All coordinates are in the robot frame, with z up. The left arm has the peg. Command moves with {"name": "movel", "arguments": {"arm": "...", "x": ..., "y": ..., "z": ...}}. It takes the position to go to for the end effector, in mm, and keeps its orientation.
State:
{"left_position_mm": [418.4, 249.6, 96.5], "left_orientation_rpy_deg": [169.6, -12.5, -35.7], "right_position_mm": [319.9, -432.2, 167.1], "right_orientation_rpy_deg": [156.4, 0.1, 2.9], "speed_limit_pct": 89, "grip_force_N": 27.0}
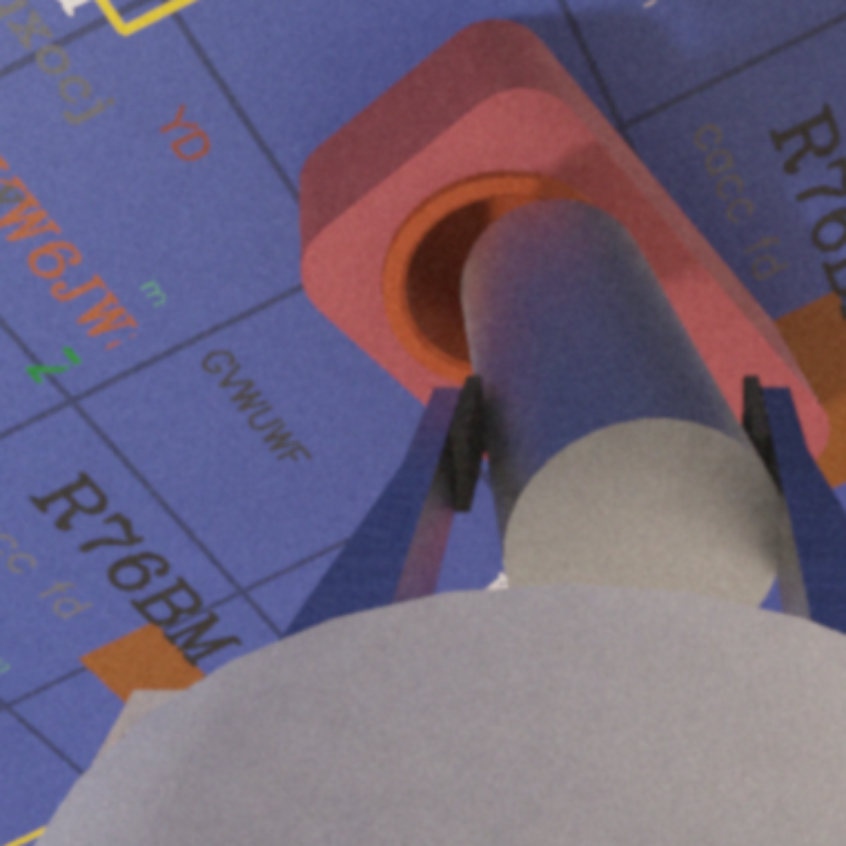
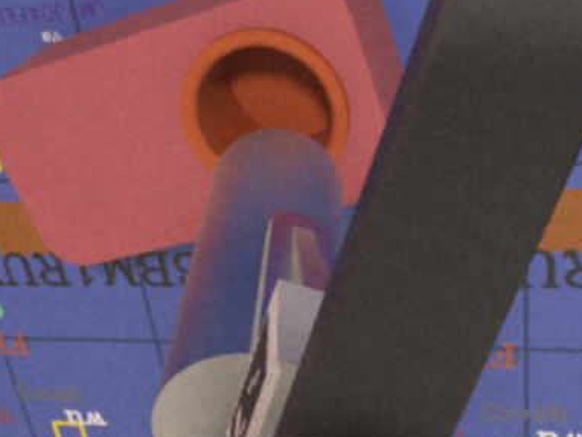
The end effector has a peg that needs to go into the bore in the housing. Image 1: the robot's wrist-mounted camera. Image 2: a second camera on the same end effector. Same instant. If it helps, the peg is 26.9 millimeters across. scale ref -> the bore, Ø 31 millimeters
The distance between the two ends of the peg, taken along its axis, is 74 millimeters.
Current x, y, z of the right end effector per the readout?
[319.9, -432.2, 167.1]

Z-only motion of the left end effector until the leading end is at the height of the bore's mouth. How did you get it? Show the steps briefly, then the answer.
Now at [418.4, 249.6, 96.5]
Move by [0.0, 0.0, -18.9]
x: 418.4 + 0.0 = 418.4
y: 249.6 + 0.0 = 249.6
z: 96.5 - 18.9 = 77.6
Answer: {"name": "movel", "arguments": {"arm": "left", "x": 418.4, "y": 249.6, "z": 77.6}}

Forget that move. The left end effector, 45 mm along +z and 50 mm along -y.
{"name": "movel", "arguments": {"arm": "left", "x": 418.4, "y": 199.6, "z": 141.5}}
